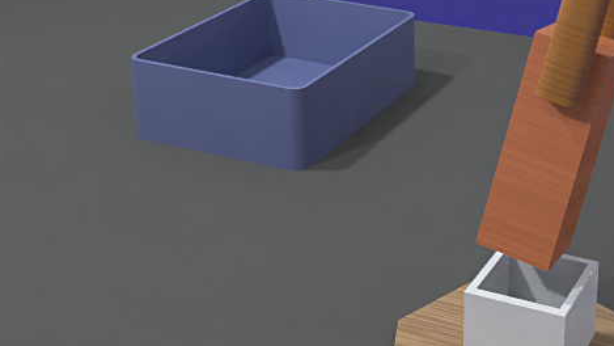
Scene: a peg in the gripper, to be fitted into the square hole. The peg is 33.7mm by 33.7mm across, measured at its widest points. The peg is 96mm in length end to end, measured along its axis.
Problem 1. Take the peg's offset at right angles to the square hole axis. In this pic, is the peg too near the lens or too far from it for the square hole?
Too far
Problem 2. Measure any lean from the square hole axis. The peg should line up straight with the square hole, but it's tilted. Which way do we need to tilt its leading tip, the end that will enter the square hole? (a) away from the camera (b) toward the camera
a
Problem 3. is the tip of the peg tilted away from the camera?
no
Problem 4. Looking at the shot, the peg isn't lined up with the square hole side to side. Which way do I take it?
Right
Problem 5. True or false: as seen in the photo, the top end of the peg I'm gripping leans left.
False
